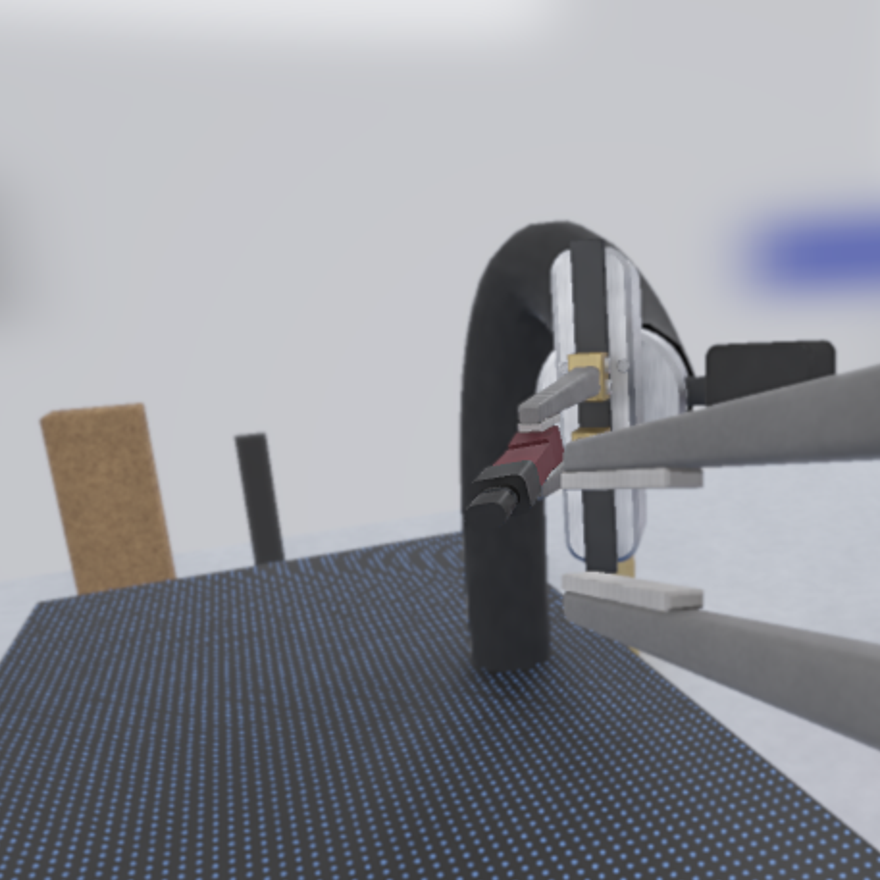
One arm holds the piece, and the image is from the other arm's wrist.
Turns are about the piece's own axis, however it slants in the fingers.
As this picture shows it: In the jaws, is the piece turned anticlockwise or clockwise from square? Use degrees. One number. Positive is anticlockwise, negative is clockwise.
9
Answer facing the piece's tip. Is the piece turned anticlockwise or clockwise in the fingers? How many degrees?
9 deg anticlockwise
